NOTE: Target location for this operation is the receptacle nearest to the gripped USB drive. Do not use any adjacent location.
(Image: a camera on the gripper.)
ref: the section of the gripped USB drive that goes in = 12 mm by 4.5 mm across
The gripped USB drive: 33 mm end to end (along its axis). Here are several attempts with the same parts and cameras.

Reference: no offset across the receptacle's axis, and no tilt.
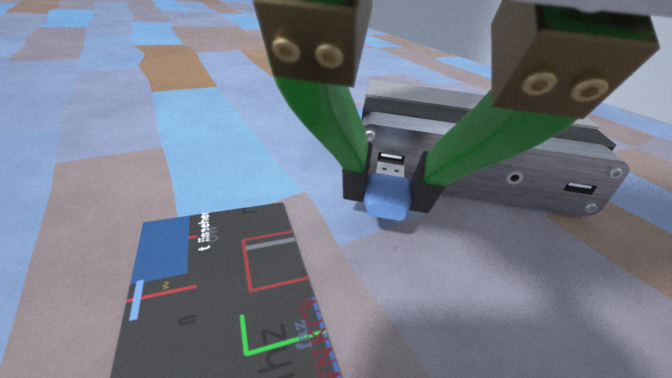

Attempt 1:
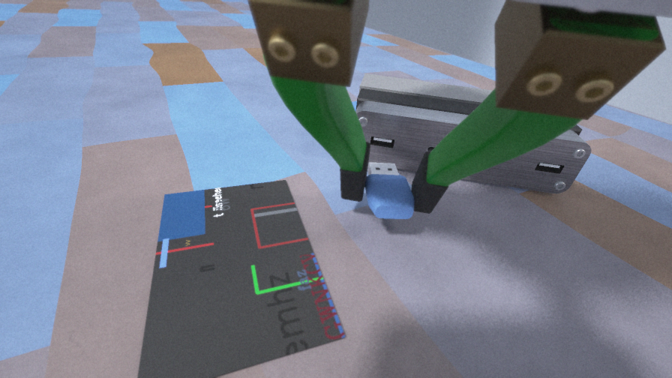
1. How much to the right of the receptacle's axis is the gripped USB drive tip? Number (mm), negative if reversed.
1.2

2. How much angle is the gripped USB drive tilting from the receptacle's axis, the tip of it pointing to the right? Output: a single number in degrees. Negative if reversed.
-12

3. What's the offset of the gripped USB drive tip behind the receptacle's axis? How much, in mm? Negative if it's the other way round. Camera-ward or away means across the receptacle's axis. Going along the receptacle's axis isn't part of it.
-1.8

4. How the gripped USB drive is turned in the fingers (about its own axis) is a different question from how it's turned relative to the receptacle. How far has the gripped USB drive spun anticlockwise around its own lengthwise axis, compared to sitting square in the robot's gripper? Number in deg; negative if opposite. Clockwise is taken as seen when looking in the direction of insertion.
0
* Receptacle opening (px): (382, 142)
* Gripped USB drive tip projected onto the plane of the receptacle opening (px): (384, 139)
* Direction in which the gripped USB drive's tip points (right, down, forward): [-0.05, -0.58, 0.81]

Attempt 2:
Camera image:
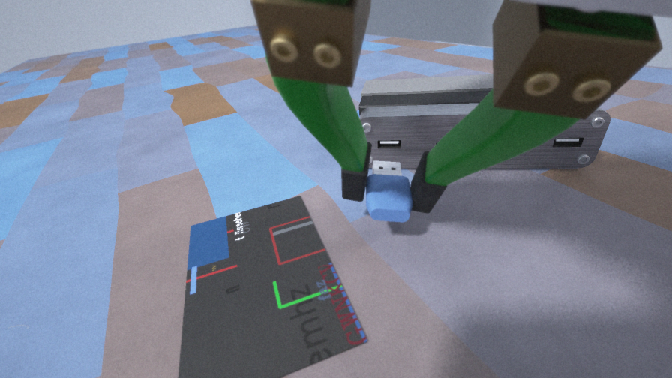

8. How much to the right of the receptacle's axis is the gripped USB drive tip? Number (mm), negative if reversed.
-0.5

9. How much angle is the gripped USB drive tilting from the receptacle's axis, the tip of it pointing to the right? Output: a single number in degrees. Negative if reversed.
-6

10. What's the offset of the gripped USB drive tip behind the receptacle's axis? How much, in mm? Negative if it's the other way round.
-4.2

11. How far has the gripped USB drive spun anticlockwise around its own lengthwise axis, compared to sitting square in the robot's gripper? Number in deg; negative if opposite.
2
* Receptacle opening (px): (389, 144)
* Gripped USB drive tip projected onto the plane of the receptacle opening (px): (389, 137)
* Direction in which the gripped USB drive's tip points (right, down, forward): [0.06, -0.64, 0.77]

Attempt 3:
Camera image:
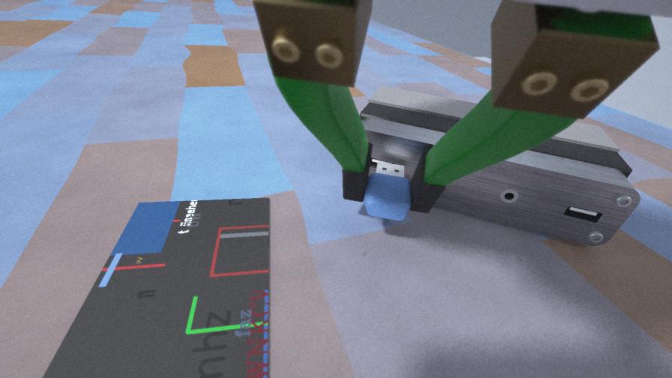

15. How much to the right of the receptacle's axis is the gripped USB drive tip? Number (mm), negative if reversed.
4.3

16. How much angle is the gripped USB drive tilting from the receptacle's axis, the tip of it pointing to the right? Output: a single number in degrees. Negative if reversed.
-9

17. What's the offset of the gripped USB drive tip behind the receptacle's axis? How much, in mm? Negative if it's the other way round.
-3.3

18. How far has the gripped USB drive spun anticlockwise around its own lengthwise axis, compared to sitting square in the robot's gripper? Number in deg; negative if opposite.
0
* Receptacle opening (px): (381, 164)
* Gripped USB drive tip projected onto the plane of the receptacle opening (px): (392, 163)
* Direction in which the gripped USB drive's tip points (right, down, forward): [0.17, -0.57, 0.81]

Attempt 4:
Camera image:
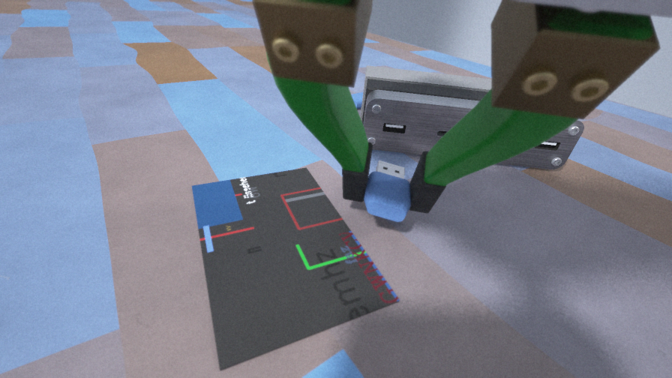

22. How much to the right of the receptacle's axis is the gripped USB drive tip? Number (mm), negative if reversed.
-4.4

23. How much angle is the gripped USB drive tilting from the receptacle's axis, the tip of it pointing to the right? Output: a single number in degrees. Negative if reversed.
5

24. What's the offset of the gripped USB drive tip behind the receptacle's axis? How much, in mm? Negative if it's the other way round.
0.6

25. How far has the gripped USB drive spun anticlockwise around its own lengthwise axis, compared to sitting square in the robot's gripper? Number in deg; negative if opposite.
-8
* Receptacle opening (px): (394, 128)
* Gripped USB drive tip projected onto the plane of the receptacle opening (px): (386, 130)
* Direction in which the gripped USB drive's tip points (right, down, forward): [0.17, -0.57, 0.81]

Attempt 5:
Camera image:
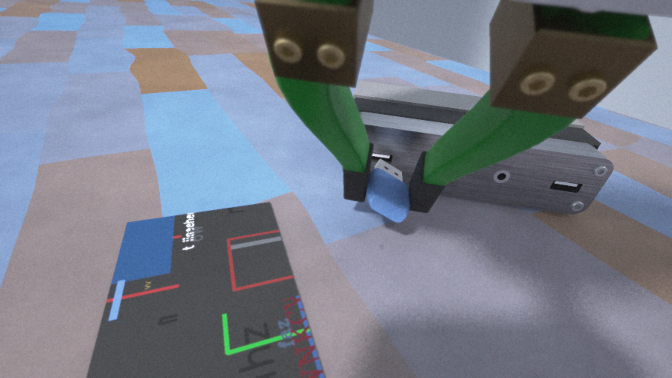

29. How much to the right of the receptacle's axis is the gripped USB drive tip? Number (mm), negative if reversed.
4.8

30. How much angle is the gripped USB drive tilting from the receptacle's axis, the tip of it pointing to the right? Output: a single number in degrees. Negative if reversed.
-2

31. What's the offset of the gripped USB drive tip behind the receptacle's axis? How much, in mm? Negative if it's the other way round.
0.9

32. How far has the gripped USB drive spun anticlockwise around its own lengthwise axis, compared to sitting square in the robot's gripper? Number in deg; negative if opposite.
-25
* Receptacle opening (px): (378, 158)
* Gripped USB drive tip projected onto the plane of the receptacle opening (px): (388, 160)
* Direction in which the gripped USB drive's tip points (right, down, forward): [0.12, -0.53, 0.84]

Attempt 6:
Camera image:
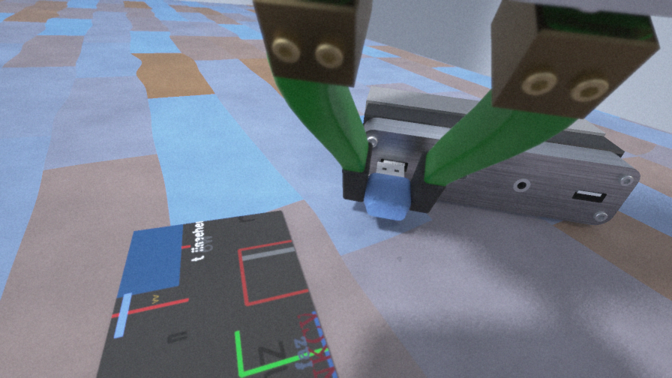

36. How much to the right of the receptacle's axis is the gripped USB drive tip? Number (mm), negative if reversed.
-1.5

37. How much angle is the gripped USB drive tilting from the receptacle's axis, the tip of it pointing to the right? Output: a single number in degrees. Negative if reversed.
0

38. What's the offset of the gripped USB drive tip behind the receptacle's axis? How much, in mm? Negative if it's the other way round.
-0.2

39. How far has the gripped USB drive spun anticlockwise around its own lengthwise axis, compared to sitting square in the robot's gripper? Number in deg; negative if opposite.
0
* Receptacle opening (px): (393, 165)
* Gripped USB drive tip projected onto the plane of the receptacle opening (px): (390, 164)
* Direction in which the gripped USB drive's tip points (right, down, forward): [0.17, -0.57, 0.81]

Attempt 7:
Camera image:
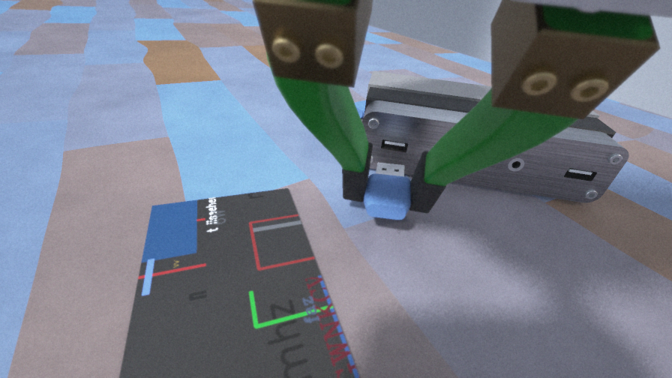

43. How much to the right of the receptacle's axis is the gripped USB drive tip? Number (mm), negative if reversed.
-1.0

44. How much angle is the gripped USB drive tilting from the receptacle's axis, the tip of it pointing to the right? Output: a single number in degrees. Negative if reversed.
0

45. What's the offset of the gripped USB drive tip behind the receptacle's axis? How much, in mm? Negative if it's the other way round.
3.7

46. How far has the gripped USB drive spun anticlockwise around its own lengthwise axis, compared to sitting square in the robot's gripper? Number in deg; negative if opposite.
4
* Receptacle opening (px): (394, 146)
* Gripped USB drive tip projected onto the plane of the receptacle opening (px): (391, 152)
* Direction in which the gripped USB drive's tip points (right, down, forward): [0.18, -0.56, 0.81]
